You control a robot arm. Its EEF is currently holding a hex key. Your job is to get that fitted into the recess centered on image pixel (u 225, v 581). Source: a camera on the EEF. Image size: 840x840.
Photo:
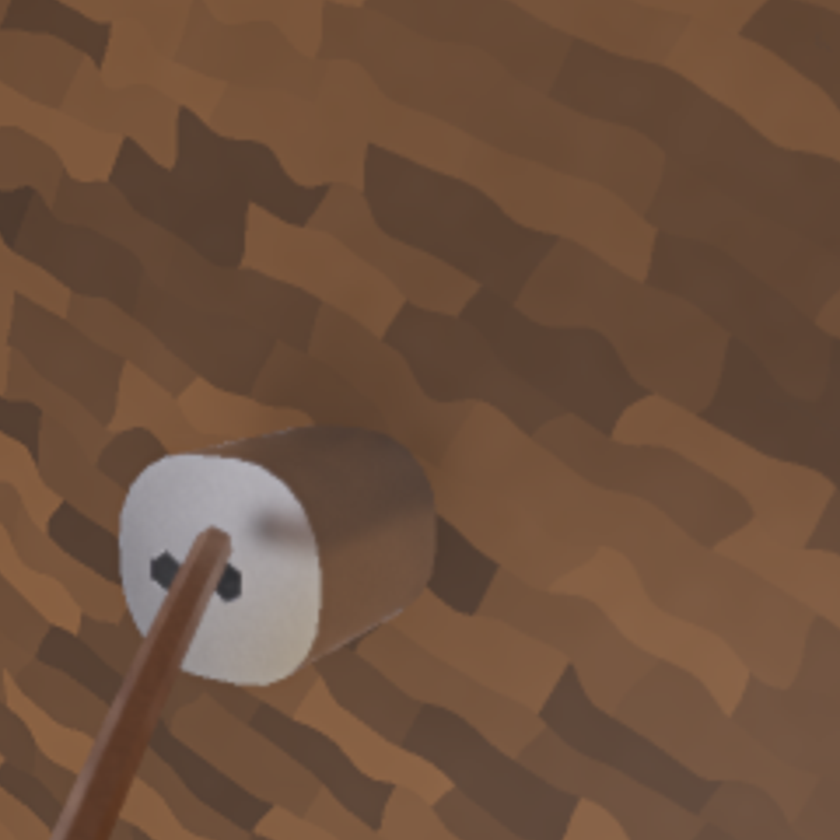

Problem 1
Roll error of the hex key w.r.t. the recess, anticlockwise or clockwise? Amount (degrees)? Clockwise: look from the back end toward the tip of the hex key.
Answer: Unclear from this view: probably between 19° clockwise and 10° anticlockwise. I'd look again from closer, or from another side.
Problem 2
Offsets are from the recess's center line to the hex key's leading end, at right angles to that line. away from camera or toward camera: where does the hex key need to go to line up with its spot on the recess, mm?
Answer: away from camera, 4.6 mm
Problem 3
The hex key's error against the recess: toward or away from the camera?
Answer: Toward
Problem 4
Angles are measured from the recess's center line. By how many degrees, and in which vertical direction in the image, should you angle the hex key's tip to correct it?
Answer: 23° down
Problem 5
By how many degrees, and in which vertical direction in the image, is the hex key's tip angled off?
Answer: 23° up
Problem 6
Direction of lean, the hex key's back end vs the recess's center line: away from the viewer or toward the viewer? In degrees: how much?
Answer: toward, 13°
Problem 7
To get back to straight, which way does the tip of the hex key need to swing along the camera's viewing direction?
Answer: Toward the camera
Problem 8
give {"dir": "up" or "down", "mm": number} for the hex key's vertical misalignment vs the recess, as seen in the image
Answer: {"dir": "up", "mm": 5.0}
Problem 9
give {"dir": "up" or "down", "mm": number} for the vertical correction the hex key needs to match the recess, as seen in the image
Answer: {"dir": "down", "mm": 5.0}
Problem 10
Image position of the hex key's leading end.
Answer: (215, 541)
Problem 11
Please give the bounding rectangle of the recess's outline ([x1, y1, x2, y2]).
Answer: [209, 561, 240, 602]
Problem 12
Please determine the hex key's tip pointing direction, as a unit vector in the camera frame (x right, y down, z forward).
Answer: [0.00, -0.55, 0.83]
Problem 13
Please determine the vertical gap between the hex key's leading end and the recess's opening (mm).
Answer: 4.8 mm
